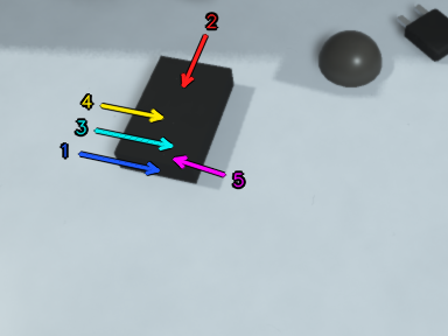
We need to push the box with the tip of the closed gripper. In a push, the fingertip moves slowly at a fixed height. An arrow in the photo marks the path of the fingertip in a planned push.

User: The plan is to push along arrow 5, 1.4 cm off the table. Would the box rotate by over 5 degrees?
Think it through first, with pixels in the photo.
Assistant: The push goes from [223, 174] to [175, 159].
In the photo, it goes mostly left.
The center of mass is at [177, 116].
The push's line passes below the center of mass.
Pushing left, below the center of mass, turns it clockwise.
Answer: Yes.
